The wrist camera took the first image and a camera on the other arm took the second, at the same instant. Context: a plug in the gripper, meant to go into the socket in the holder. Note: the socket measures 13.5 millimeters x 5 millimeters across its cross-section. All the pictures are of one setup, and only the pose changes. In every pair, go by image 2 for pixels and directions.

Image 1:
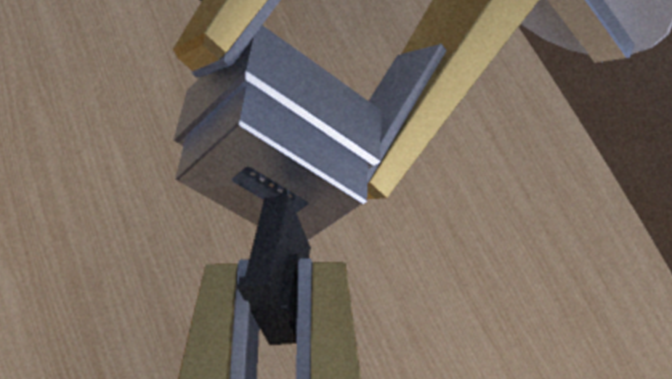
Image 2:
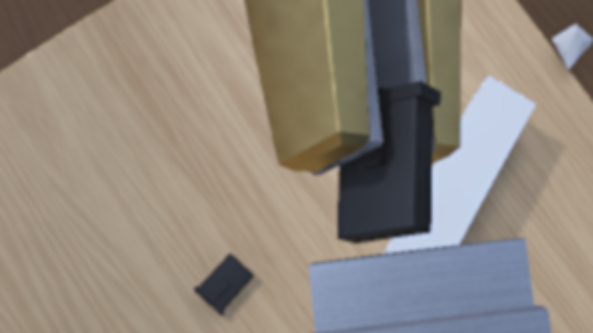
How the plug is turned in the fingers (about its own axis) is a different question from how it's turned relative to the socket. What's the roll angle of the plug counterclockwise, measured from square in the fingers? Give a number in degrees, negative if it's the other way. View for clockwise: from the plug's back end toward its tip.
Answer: +14.1
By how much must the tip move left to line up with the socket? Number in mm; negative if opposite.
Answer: -4.4
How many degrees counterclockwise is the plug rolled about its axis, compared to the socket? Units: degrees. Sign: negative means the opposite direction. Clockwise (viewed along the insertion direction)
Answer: -32.5

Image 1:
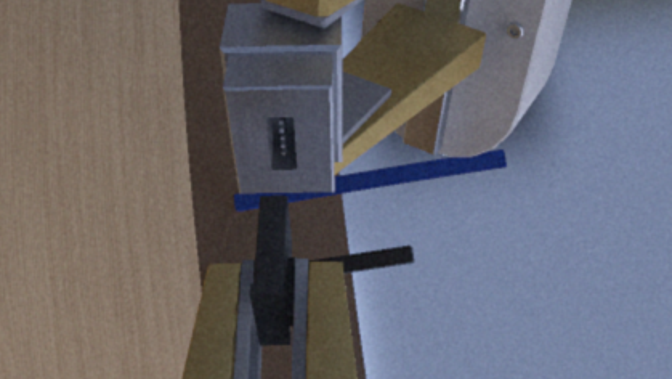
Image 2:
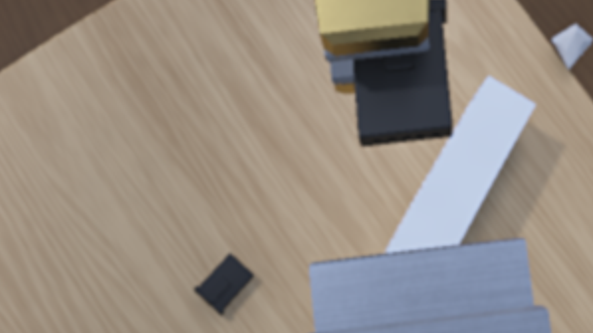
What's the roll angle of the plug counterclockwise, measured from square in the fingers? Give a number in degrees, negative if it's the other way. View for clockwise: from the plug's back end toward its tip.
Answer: 0.0
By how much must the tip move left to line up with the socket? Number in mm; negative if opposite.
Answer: 0.0
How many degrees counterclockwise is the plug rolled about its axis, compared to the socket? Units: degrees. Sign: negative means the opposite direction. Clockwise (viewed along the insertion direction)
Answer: 0.0
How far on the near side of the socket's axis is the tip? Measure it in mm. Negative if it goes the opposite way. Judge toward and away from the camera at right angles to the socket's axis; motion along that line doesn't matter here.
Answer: 0.0

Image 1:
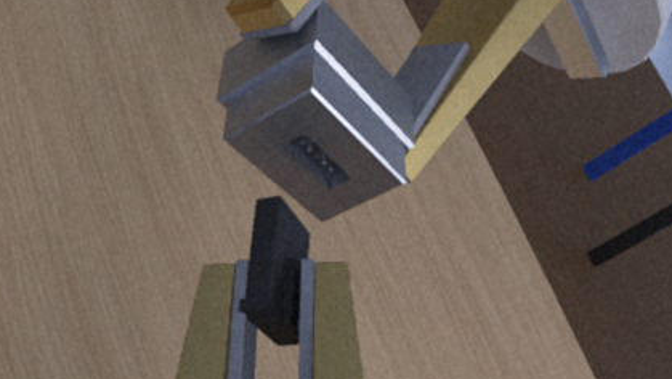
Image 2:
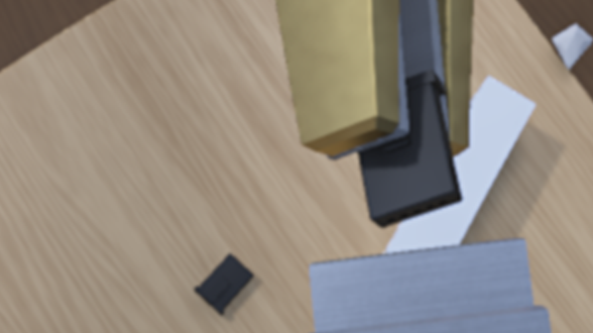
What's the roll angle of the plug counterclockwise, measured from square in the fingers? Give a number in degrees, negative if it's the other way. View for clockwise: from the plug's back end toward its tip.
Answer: +19.0
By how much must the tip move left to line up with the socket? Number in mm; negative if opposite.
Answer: +0.5
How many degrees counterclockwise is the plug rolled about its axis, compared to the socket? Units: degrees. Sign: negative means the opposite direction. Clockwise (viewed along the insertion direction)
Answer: -16.8
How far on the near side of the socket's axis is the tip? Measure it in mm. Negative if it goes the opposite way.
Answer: -6.3

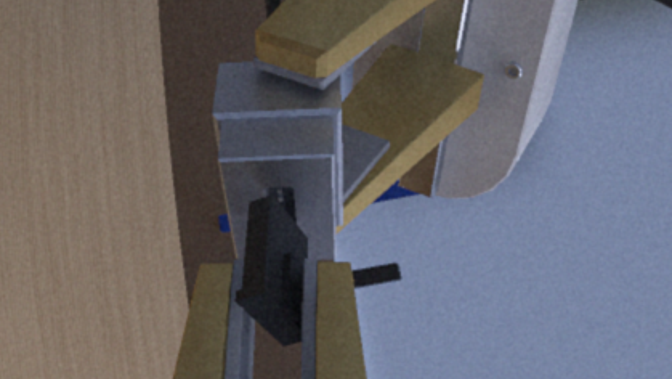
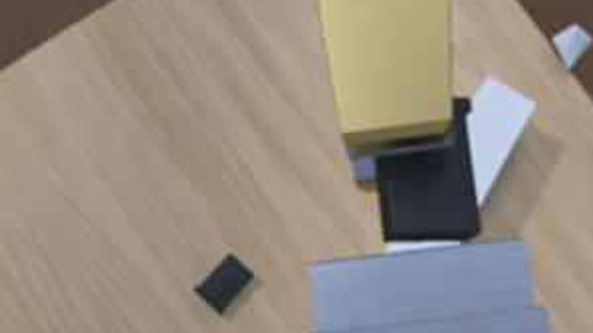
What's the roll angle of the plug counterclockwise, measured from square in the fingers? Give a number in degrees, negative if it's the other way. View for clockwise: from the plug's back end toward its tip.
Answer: +24.9
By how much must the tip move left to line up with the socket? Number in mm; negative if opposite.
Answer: +2.3
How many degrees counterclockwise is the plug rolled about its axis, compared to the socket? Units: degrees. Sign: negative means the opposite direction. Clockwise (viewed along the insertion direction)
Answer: +24.9
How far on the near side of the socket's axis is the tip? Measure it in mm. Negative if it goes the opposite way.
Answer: -0.1

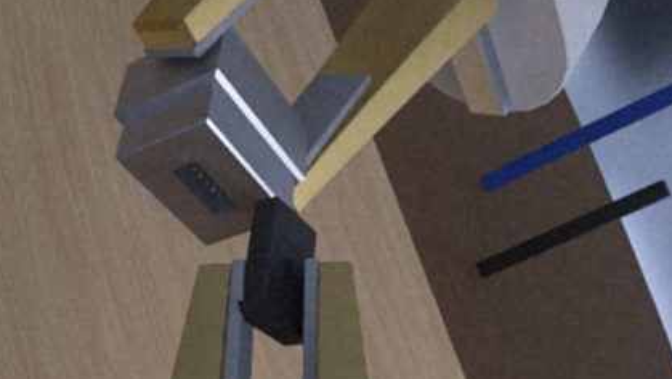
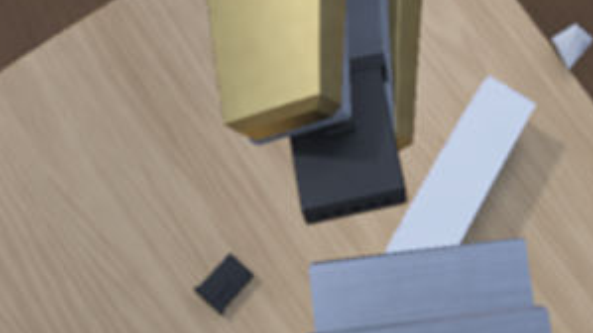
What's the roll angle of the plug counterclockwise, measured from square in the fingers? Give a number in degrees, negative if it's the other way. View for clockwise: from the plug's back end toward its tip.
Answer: +27.4
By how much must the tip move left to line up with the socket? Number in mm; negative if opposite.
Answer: -7.4
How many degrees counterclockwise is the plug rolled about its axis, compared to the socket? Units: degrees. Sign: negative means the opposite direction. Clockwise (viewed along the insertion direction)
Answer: +1.3
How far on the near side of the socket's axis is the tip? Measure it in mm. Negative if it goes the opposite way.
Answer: +11.8
